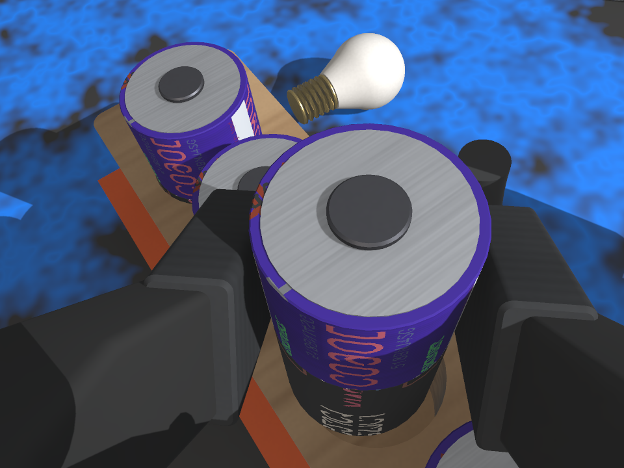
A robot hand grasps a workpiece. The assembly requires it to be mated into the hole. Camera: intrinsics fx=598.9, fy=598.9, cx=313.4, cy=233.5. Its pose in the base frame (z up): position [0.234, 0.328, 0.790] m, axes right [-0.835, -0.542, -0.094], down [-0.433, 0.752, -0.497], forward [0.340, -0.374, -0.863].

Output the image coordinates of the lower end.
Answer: (359, 361)
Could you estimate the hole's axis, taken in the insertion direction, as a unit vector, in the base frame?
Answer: [0.00, 0.00, -1.00]
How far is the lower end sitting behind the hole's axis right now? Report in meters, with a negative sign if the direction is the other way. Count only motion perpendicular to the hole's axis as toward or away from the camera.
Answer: 0.0009
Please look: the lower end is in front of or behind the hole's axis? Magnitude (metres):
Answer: Behind, 0.0009 m
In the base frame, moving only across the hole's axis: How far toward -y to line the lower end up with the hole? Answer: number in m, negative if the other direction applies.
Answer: 0.0006
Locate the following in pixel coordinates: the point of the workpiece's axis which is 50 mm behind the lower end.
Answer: (368, 214)
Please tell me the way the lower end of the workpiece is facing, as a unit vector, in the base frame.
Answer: [0.04, 0.03, -1.00]
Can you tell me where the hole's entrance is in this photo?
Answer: (373, 372)
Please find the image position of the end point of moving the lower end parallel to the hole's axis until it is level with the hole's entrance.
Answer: (359, 368)
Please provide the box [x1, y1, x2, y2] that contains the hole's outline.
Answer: [301, 305, 446, 447]
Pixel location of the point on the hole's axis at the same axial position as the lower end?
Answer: (372, 365)
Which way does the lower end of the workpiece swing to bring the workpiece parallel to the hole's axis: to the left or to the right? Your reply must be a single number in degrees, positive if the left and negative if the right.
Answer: -2.8
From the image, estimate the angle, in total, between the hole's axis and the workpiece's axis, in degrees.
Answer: 2.8°
